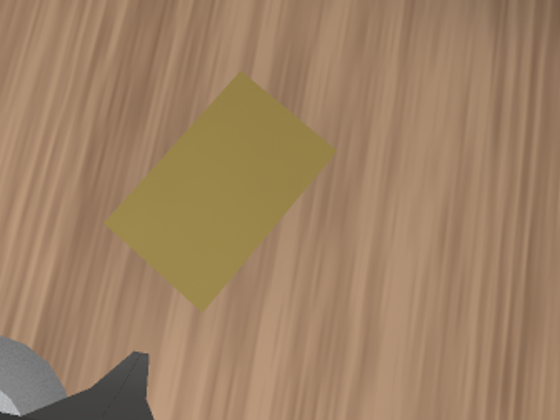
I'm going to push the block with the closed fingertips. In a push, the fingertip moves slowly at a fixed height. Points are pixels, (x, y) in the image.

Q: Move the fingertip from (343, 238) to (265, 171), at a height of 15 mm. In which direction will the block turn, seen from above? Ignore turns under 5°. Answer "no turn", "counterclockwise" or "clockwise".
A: counterclockwise
